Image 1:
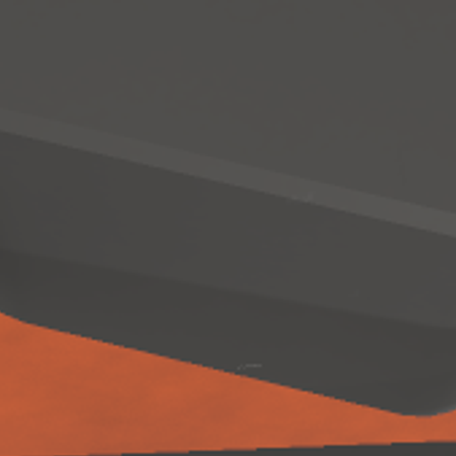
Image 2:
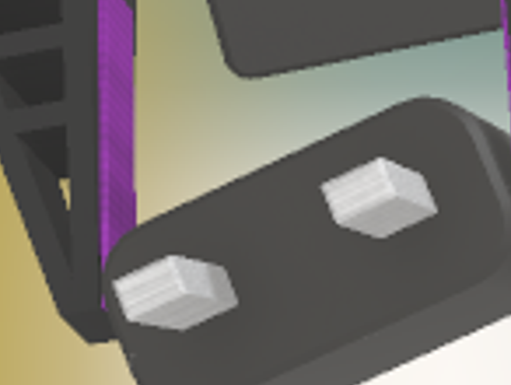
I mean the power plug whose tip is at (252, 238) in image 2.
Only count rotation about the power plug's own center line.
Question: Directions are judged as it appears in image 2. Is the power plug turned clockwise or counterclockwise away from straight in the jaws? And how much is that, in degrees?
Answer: Counterclockwise, 15°
